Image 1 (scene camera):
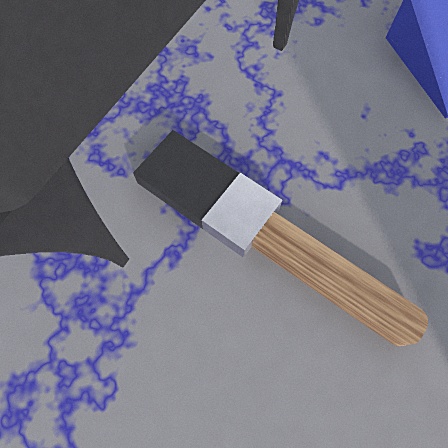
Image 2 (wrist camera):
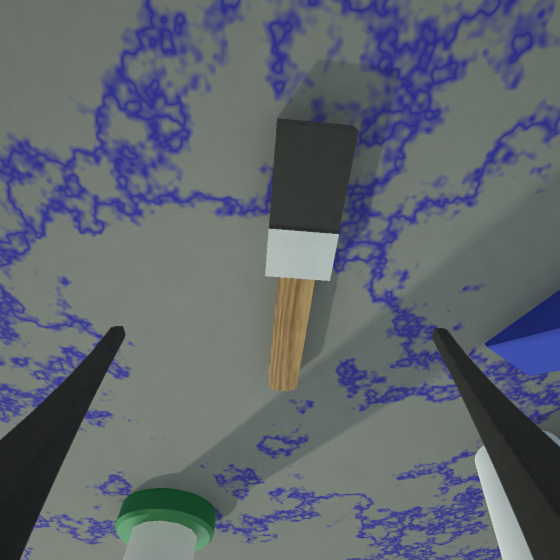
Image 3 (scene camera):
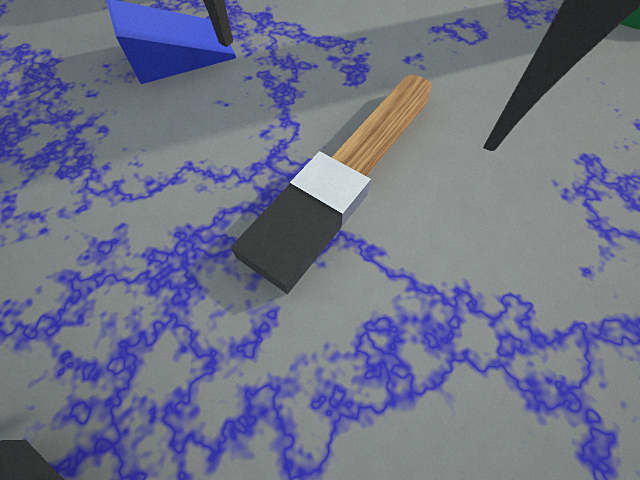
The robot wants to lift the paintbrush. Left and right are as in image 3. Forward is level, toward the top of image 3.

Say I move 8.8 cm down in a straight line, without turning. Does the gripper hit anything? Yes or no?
Yes
